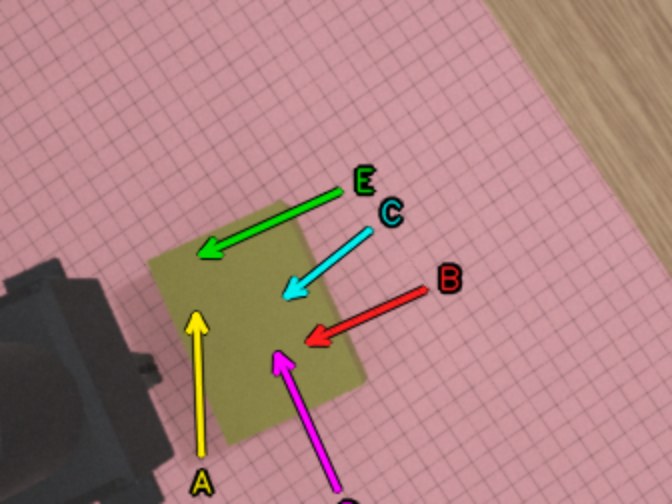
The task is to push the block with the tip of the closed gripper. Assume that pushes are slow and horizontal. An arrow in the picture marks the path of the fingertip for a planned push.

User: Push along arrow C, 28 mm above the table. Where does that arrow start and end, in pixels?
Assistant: From [369, 230] to [287, 295]

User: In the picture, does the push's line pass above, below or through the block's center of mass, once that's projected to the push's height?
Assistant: Through it

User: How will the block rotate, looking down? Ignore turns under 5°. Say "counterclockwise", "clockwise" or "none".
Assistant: none
